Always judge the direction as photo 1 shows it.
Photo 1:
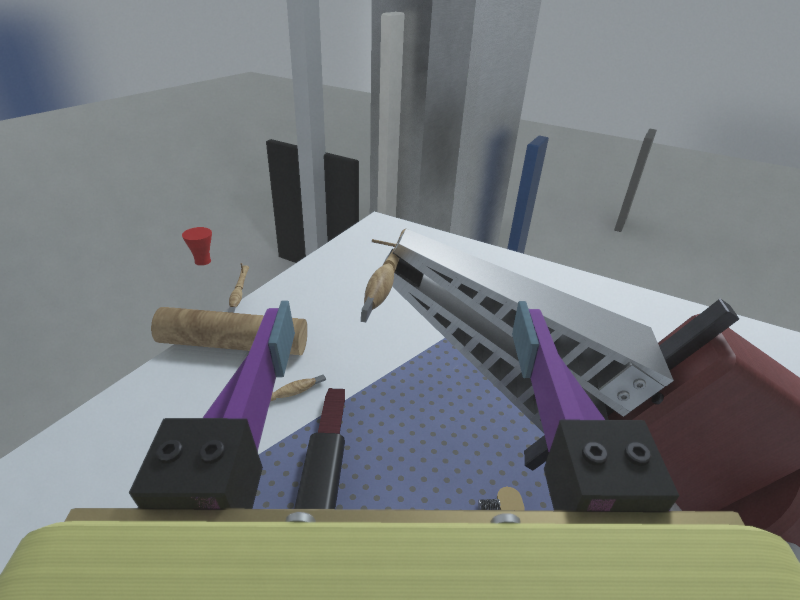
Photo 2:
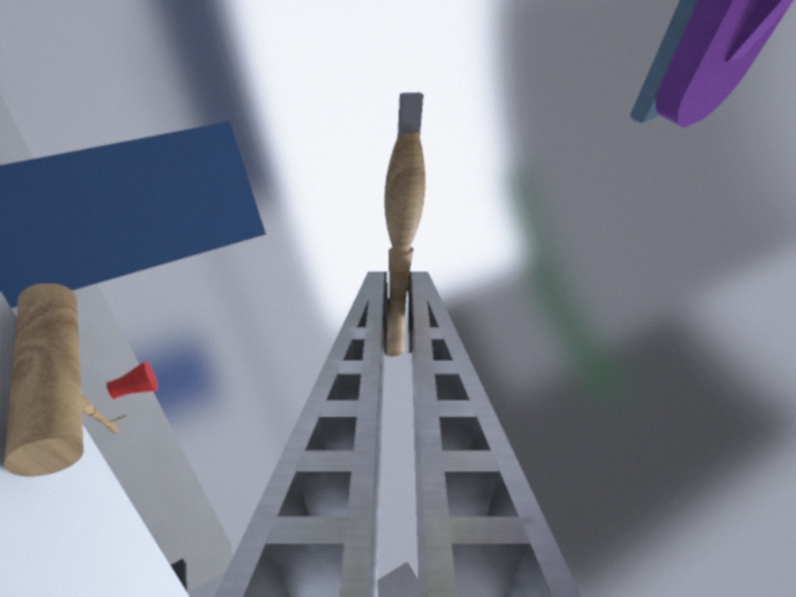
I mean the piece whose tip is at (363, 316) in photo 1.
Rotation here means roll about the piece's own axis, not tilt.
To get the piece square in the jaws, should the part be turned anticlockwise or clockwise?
Clockwise
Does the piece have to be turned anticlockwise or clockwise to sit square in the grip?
Clockwise
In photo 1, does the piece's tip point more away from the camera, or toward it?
Toward
